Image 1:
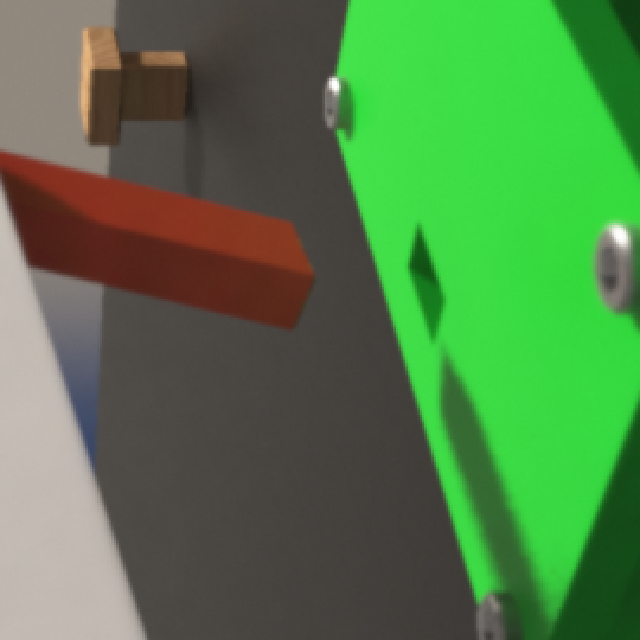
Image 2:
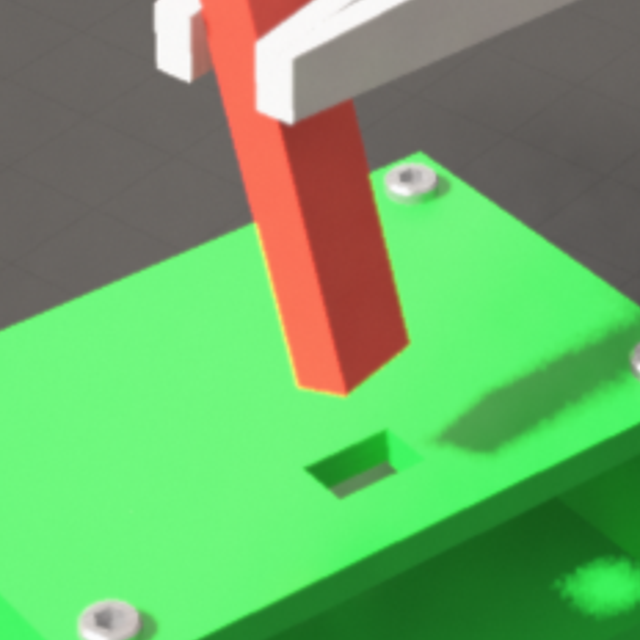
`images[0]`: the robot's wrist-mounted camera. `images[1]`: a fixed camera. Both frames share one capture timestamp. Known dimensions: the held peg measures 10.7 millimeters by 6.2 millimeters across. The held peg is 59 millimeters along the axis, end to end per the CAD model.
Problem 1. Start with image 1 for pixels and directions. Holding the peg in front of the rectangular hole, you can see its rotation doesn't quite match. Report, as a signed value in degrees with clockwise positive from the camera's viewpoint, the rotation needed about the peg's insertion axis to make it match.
+16 degrees

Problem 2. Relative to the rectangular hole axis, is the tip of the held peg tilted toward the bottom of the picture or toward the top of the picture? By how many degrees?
13° down

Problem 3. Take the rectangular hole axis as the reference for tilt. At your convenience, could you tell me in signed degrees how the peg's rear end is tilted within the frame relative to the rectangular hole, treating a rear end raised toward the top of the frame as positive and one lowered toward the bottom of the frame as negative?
+13°

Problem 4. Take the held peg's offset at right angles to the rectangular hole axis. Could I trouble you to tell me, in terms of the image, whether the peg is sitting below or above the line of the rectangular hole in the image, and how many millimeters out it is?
Above, 1 mm

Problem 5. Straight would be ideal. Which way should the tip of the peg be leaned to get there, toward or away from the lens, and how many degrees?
Toward the lens, 8°
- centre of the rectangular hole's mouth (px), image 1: (425, 283)
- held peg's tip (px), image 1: (295, 276)
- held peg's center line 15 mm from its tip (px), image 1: (150, 240)
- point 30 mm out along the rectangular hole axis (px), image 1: (118, 283)
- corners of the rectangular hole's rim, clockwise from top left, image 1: (418, 219), (445, 300), (433, 348), (407, 267)
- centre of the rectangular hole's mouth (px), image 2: (363, 463)
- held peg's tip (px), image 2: (355, 369)
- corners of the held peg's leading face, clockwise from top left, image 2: (304, 389), (364, 341), (406, 349), (346, 397)
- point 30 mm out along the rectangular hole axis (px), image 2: (362, 221)
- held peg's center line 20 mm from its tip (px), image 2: (311, 190)
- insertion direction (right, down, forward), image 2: [0.05, 0.83, 0.55]
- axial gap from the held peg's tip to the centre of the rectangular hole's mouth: 13 mm
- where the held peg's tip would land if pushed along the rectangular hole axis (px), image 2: (356, 467)
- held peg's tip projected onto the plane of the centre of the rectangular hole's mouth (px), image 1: (423, 276)
